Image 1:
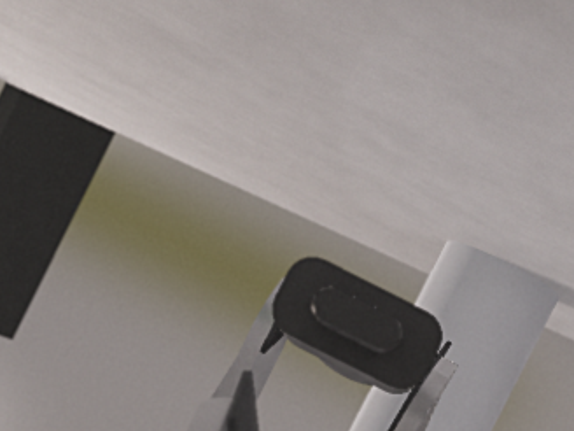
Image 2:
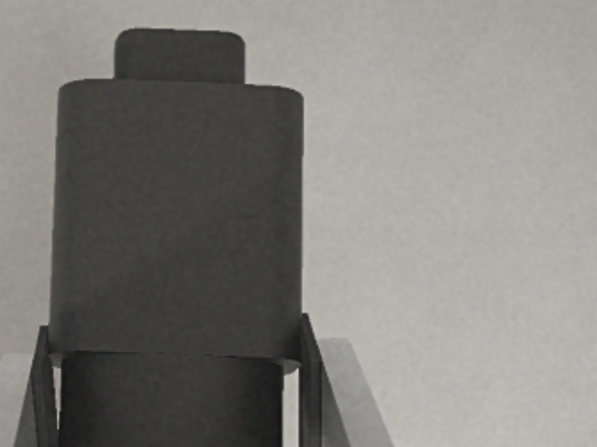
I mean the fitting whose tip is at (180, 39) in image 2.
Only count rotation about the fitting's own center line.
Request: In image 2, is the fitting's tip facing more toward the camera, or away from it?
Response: Away

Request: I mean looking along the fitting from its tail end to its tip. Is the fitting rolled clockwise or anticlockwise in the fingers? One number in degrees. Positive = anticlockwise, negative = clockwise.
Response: -5
